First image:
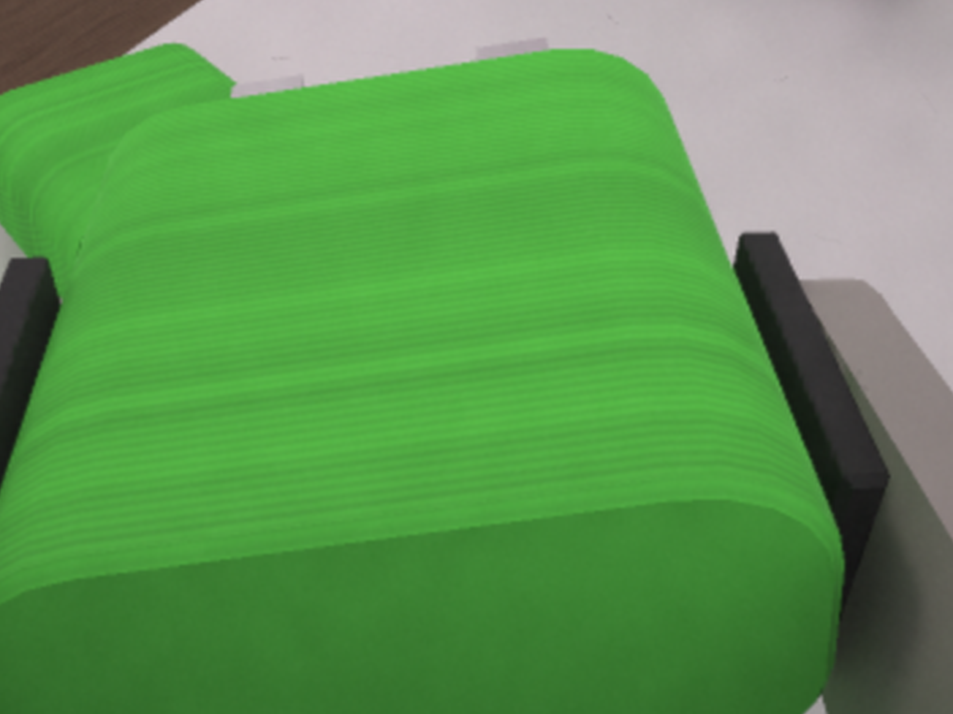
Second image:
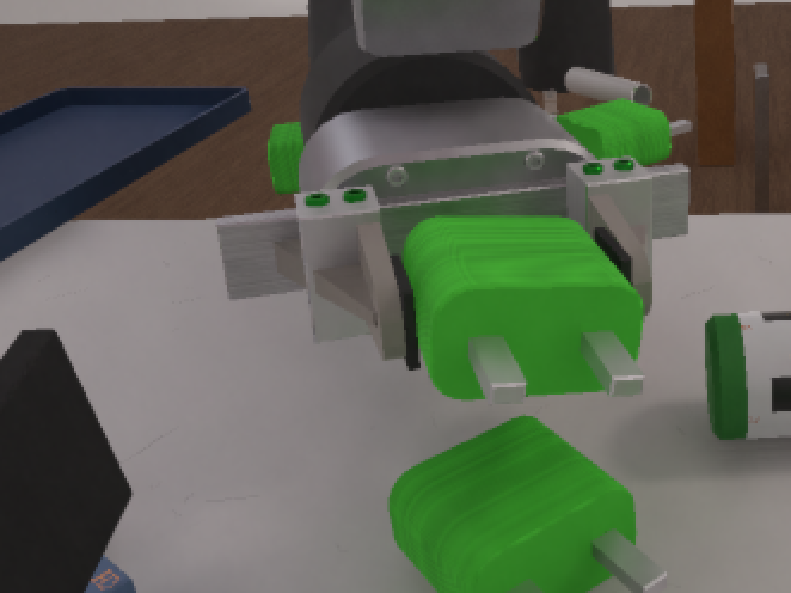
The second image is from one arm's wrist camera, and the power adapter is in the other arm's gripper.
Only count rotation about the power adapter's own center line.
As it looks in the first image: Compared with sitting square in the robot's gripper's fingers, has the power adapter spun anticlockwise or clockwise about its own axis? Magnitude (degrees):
8 degrees anticlockwise
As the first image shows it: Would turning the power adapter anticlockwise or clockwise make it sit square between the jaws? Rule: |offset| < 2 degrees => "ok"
Clockwise
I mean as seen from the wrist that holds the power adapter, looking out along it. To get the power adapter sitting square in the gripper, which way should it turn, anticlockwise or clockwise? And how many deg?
8 degrees clockwise
